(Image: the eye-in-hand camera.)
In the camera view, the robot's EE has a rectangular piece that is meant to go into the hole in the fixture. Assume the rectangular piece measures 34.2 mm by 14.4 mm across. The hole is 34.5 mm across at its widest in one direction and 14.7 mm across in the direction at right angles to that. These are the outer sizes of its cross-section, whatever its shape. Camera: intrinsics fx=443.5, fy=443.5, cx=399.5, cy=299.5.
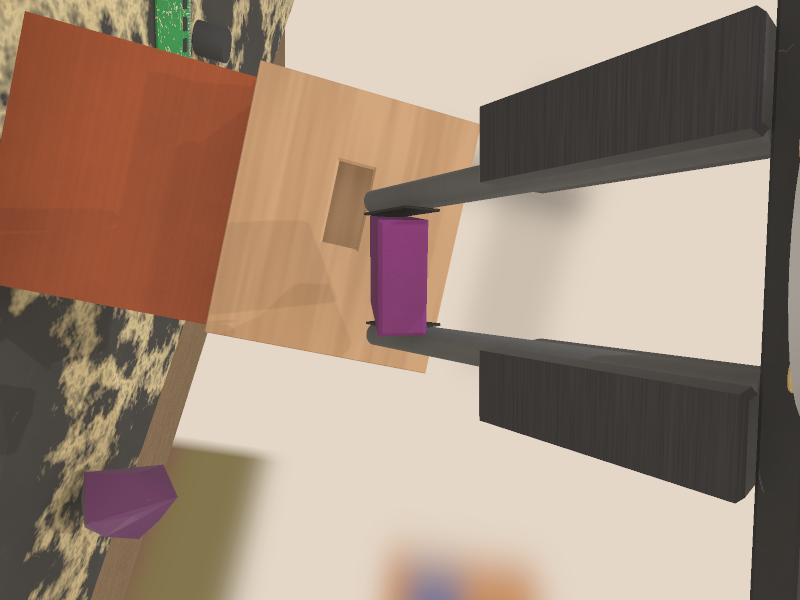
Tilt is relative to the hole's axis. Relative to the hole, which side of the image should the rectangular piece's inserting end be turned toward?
Left

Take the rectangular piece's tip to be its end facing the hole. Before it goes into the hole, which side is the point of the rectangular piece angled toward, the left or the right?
It's angled toward the right.

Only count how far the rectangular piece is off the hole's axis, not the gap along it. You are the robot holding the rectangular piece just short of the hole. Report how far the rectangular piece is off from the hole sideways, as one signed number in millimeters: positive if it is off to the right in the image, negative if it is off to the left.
+15 mm

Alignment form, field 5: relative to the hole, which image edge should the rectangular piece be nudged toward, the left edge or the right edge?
Left edge

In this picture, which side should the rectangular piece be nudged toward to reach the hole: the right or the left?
It should be nudged toward the left.

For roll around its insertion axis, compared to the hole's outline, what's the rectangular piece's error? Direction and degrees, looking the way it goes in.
Counterclockwise 13.3°

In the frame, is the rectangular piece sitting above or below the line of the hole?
Below

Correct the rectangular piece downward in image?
No

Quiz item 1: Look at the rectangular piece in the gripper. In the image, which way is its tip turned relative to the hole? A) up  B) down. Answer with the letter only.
A
